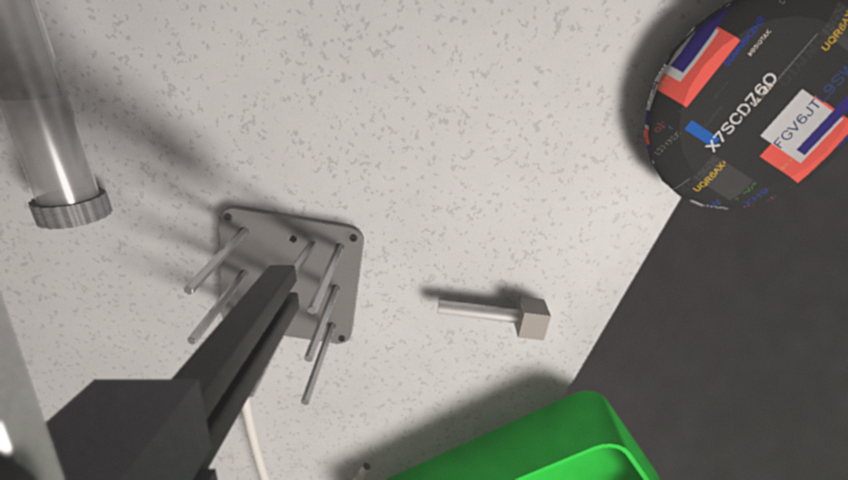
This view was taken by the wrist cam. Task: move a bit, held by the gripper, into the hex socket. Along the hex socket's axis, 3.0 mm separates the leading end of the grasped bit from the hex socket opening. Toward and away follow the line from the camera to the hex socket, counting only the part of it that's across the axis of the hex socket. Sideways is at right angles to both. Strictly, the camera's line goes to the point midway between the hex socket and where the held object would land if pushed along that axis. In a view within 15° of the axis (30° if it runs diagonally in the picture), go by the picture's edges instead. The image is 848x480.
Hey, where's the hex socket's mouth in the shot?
[292, 238]

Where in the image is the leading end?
[312, 244]

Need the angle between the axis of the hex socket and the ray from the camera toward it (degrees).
31 degrees

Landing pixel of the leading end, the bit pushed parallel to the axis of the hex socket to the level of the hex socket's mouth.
[313, 241]

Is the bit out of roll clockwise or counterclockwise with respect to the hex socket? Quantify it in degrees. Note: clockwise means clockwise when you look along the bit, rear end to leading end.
Hard to tell from this view: probably between 13 degrees clockwise and 20 degrees counterclockwise. I'd look again from closer, or from another side.

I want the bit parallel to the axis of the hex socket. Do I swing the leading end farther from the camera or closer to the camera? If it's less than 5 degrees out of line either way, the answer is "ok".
Closer

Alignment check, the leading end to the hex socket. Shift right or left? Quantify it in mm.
Left, 10.4 mm

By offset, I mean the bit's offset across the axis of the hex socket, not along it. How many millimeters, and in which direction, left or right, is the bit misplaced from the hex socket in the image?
10.4 mm, right
